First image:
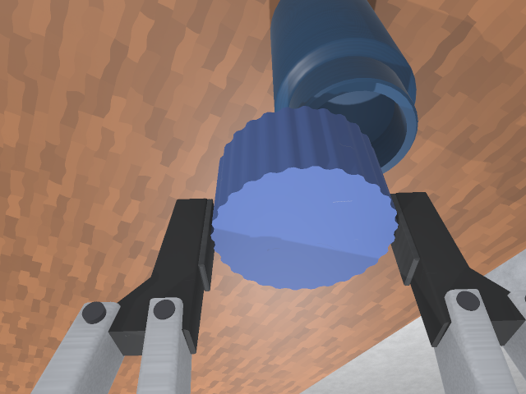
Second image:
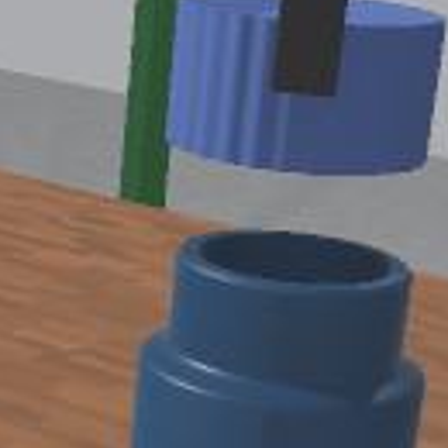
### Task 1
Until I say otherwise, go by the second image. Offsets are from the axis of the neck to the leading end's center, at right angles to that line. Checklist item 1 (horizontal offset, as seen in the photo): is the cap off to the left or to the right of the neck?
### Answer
Left
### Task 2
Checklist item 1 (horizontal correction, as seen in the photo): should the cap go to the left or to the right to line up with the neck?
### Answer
Right
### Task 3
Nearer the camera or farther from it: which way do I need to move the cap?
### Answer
Nearer the camera.
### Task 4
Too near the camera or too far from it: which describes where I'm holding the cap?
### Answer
Too far from it.
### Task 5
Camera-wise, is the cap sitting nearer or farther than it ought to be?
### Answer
farther
